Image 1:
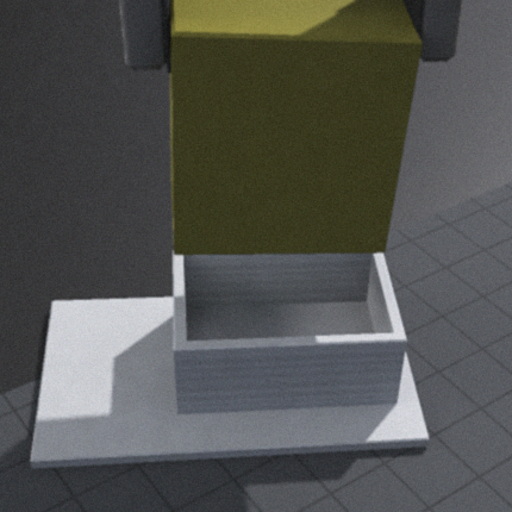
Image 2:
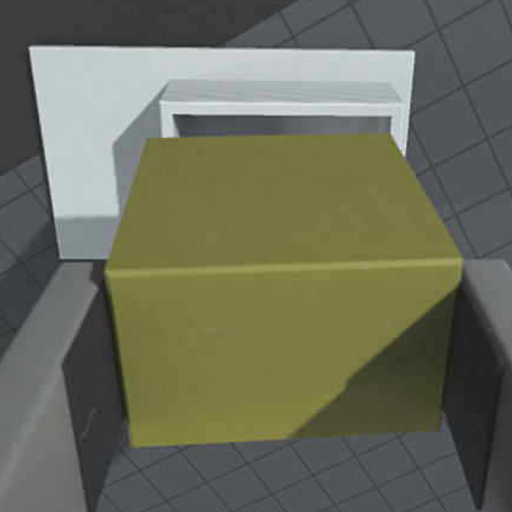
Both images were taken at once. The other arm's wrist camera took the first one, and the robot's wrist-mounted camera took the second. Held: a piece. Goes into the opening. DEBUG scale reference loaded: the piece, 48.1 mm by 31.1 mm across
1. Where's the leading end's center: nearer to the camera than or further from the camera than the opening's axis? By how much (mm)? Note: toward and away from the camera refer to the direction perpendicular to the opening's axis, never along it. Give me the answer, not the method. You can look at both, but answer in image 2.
Nearer, 3.4 mm
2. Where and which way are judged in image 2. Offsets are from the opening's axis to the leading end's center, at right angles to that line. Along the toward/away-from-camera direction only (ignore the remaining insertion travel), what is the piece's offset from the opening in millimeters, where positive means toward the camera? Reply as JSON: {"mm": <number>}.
{"mm": 3.4}
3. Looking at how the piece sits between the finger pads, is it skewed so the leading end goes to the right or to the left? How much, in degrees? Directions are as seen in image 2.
Left, 3 deg
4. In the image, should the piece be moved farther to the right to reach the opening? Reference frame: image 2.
Yes
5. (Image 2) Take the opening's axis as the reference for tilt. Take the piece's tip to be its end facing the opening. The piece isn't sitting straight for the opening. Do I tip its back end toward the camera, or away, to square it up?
Toward
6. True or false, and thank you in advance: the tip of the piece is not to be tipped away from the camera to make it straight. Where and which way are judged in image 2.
False
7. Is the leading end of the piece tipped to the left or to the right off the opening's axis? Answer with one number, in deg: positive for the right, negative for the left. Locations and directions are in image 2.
-2
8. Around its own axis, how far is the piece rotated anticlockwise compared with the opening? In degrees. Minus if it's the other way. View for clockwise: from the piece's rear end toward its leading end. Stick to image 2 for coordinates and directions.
1
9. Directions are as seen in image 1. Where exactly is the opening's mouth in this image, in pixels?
[284, 292]
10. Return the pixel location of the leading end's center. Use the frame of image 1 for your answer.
[274, 214]
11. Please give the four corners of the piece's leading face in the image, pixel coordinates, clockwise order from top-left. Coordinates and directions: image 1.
[173, 178], [360, 179], [381, 253], [176, 255]
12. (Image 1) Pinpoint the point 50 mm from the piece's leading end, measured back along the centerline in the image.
[289, 17]
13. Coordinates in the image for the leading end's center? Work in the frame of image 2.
[271, 205]
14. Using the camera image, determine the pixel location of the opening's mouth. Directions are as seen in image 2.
[282, 183]
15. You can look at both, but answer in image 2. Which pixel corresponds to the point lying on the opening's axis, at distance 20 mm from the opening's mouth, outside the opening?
[284, 217]
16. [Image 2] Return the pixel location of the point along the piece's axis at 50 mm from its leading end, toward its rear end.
[286, 346]
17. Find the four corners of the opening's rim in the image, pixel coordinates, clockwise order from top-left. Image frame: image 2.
[172, 114], [391, 115], [381, 245], [180, 245]
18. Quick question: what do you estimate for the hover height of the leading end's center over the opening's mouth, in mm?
21.6 mm
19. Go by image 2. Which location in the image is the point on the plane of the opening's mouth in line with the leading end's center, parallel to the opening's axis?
[270, 170]
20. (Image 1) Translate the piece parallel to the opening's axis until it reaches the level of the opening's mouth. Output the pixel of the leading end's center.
[272, 284]
